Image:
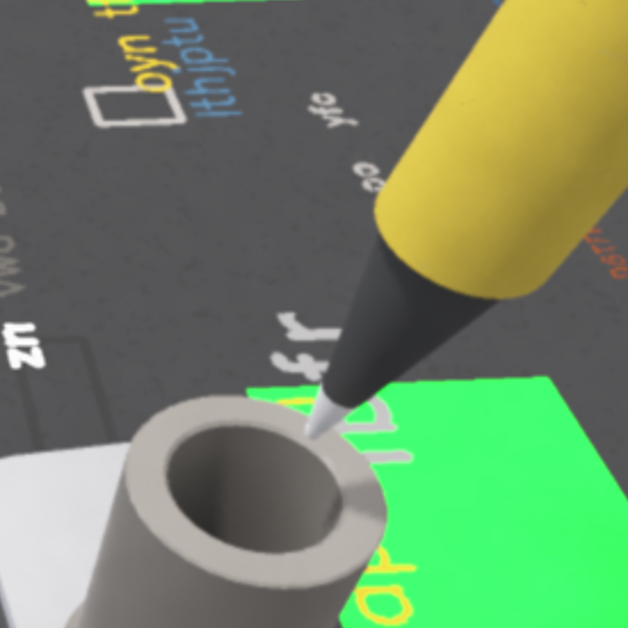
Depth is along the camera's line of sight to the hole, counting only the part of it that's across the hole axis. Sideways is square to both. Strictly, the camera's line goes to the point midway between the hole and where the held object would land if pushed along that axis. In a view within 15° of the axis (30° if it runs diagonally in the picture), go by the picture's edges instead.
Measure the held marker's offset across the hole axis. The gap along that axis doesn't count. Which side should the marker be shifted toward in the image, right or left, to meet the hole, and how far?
Left, 4 mm

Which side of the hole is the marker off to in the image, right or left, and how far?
Right, 4 mm

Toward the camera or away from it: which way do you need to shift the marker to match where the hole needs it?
Away

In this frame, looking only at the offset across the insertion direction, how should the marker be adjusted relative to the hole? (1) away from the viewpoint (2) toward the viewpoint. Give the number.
1

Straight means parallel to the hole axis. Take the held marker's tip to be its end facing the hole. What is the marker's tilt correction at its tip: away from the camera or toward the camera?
The tip needs 2.6° toward the camera.

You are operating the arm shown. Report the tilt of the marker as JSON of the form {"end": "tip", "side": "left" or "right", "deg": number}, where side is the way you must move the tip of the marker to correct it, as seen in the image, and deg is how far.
{"end": "tip", "side": "right", "deg": 9.0}

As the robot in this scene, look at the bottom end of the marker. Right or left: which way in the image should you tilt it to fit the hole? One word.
right
